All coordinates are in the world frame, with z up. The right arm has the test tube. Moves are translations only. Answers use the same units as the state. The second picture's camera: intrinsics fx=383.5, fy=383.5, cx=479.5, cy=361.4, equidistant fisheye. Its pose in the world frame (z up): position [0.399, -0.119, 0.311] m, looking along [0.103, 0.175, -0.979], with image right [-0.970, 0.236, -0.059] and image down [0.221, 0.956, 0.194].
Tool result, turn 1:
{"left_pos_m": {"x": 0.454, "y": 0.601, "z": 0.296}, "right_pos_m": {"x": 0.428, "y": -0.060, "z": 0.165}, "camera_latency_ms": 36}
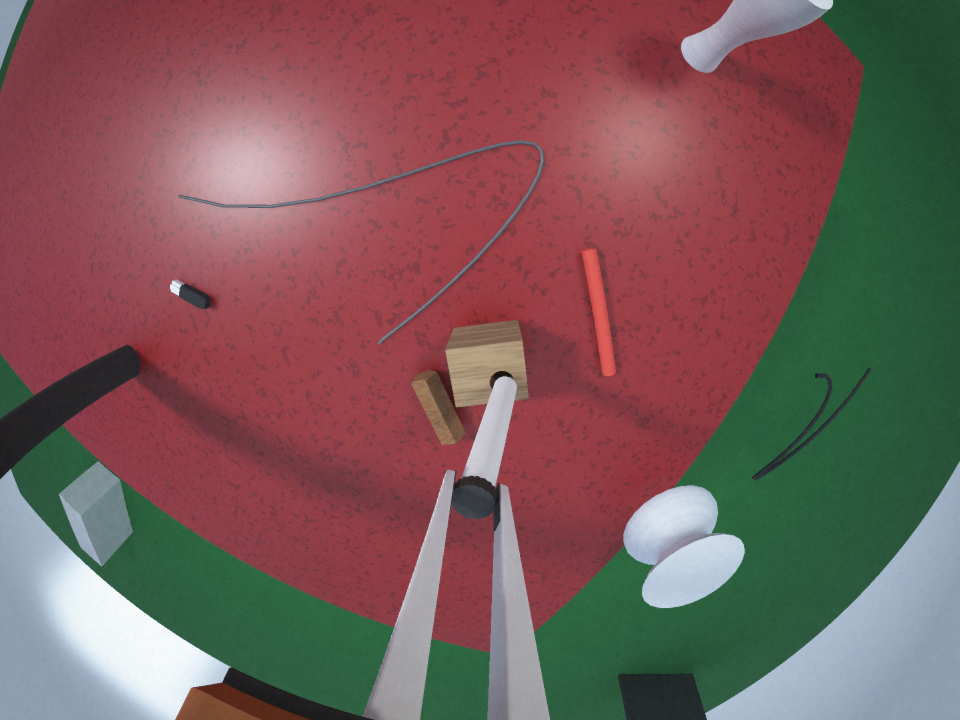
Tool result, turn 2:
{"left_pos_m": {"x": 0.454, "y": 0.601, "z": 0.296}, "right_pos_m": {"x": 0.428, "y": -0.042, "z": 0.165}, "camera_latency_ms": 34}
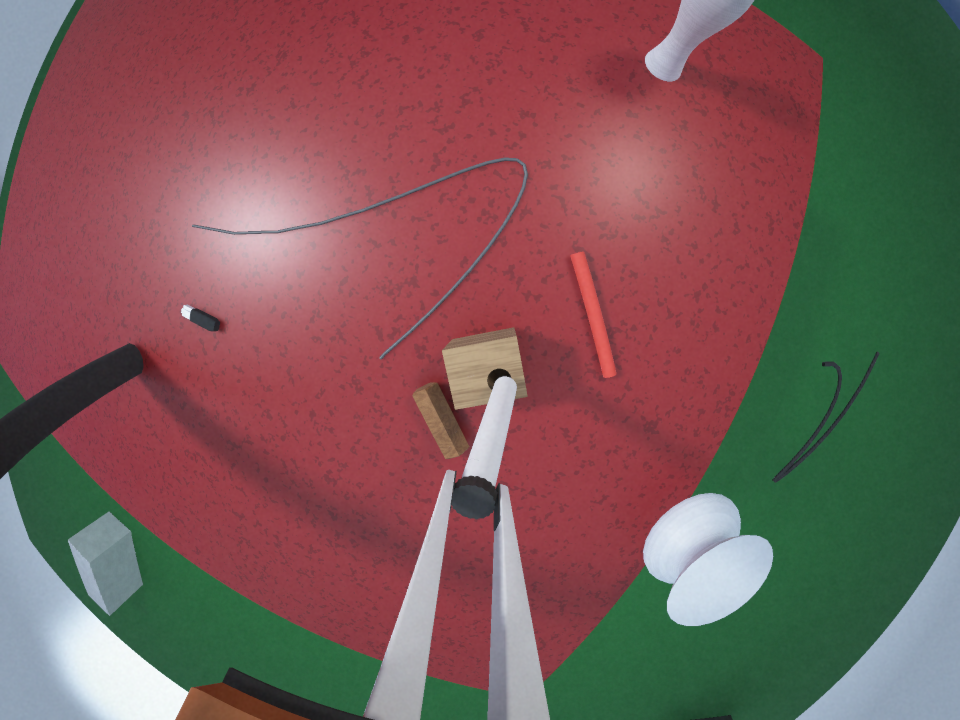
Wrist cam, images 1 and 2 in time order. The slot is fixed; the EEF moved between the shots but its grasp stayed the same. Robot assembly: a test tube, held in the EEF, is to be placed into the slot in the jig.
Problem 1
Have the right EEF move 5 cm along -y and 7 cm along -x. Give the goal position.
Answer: {"x": 0.358, "y": -0.092, "z": 0.165}
